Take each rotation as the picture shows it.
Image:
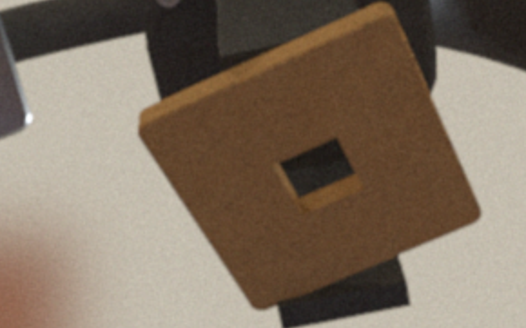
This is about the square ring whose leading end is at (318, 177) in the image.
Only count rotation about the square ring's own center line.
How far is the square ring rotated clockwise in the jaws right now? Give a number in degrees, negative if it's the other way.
-15
